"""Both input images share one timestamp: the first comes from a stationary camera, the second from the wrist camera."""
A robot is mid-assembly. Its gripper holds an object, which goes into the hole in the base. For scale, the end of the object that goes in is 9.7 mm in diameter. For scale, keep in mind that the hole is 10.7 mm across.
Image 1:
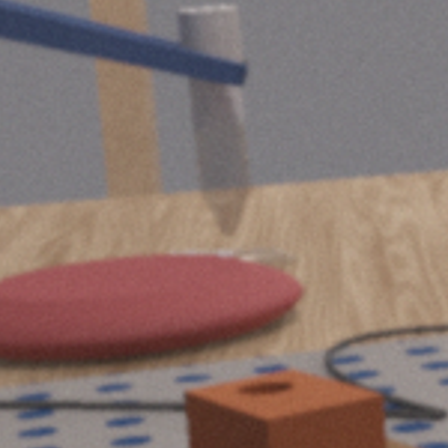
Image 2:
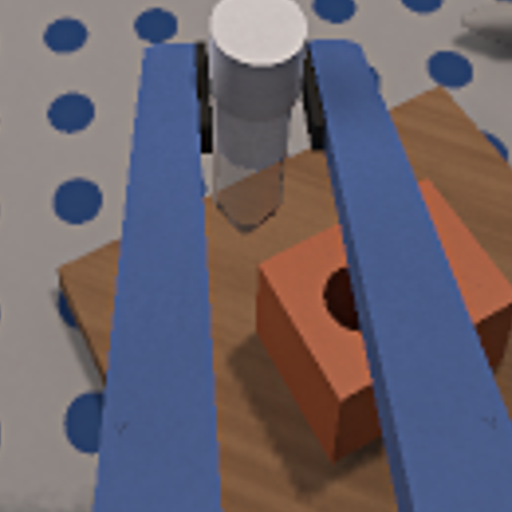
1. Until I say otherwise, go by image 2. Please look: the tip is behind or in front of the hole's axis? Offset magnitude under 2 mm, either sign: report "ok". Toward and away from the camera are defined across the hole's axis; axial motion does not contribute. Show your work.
Image 2: tip at [244, 226], hole at [357, 298]
Image 1: tip at [229, 233], hole at [265, 388]
Let g be the gap along the axis, d the offset away from image 2's camera, and s the offset to the right in image 2
s ≈ -17.6 mm
In image 2 it looks 5.4 mm out along the axis: 0.49 g + 0.87 d + 0.07 s = 5.4
In image 1 it looks 30.5 mm out along the axis: 0.98 g - 0.04 d - 0.21 s = 30.5
Solving: g = 27.0 mm, d = -7.6 mm
=> in front
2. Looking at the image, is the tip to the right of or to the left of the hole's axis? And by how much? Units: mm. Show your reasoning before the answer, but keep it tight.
Tip at [244, 226], hole at [357, 298]
Gap along the axis ≈ 27.2 mm
Pushed straight in, it lands at [241, 325]
Its miss has a component of 114.0 px to the left
Scale that way ≈ 6.49 px/mm
Offset = 114.0 / 6.49 = 17.6 mm
=> left, 17.6 mm
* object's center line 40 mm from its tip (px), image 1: [208, 28]
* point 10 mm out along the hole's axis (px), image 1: [260, 335]
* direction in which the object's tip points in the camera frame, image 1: [0.09, 0.99, 0.13]
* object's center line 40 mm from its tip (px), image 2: [257, 45]
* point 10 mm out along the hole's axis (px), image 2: [362, 263]
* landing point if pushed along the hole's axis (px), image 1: [241, 370]
